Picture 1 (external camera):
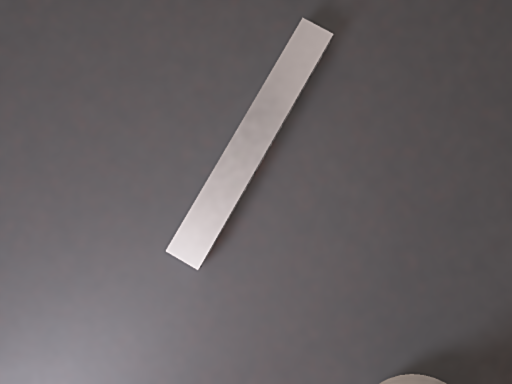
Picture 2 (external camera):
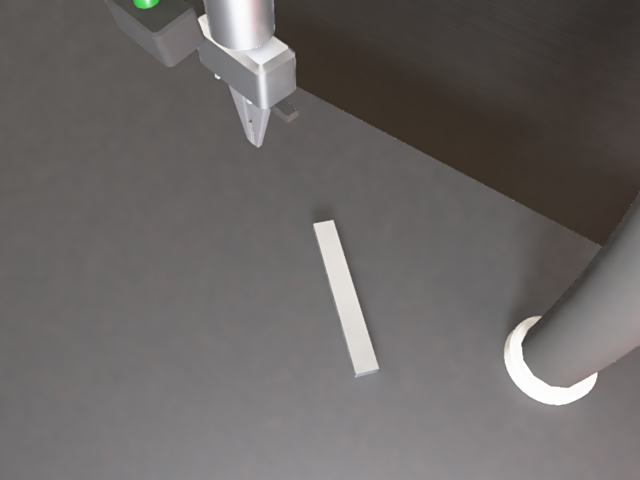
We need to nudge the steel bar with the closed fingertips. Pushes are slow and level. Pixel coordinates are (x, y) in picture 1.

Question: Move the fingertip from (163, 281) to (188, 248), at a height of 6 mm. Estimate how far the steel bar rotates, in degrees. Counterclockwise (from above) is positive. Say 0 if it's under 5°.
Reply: 0
